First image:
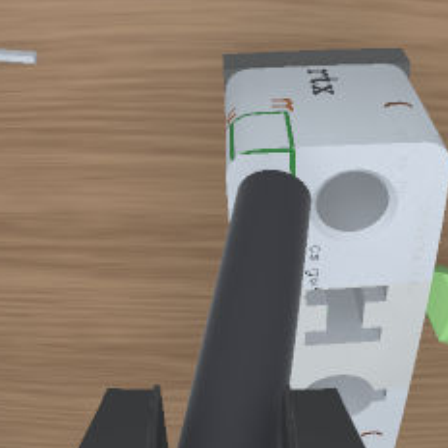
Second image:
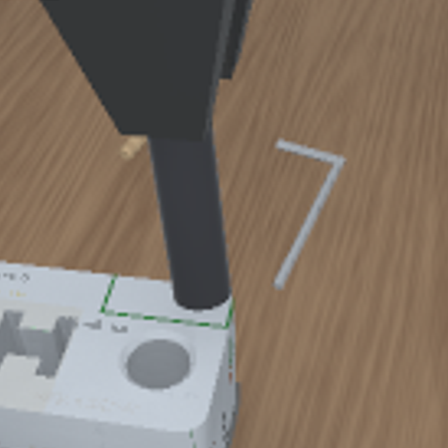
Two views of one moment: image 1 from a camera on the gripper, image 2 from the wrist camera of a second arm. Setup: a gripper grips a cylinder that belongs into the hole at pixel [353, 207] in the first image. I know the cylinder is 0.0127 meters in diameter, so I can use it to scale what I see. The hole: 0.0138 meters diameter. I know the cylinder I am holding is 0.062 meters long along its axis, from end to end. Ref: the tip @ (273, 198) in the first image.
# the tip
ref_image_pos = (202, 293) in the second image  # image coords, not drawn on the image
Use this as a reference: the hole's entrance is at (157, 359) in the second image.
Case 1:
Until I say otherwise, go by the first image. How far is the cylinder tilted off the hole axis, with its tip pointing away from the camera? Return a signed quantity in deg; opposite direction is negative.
-5
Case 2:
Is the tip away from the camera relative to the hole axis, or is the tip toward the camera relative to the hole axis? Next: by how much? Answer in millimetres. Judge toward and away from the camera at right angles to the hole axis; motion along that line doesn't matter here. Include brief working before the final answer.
The first image: tip at (273, 198), hole at (353, 207)
The second image: tip at (202, 293), hole at (157, 359)
Let g be the gap along the axis, d the offset away from the first image's camera, and s the offset to the right in the first image
s ≈ -13.5 mm
In the first image it looks -4.9 mm out along the axis: 0.61 g + 0.79 d + 0.07 s = -4.9
In the second image it looks 11.4 mm across the axis (right is positive): -0.99 d - 0.15 s = 11.4
Solving: g = 5.8 mm, d = -9.5 mm
Answer: toward, 9.5 mm
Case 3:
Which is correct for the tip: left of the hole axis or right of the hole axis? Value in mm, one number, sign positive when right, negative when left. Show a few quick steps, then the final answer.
Tip at (273, 198), hole at (353, 207)
Gap along the axis ≈ 5.8 mm
Pushed straight in, it lands at (271, 179)
Its miss has a component of 75.2 px left
Scale that way ≈ 5.57 px/mm
Offset = 75.2 / 5.57 = 13.5 mm
Answer: -13.5
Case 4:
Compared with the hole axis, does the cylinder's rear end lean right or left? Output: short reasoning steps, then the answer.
Tip at (273, 198)
30 mm back along its center line: (248, 345)
If it were straight, that would be at (287, 329)
The difference has a component of 43.0 px left
At about 7.35 px/mm, that's 43.0 / 7.35 = 5.9 mm
Its rear end leans asin(5.9 / 30) = 11° that way, so its tip points right
Answer: left
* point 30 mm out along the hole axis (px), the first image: (384, 327)
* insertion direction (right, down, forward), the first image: [0.00, -0.61, 0.79]
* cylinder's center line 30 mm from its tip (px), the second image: (184, 164)
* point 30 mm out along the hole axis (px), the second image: (144, 254)
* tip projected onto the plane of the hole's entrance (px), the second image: (203, 312)
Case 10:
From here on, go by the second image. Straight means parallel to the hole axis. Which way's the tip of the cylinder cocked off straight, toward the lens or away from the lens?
Toward
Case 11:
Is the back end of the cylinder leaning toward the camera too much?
No
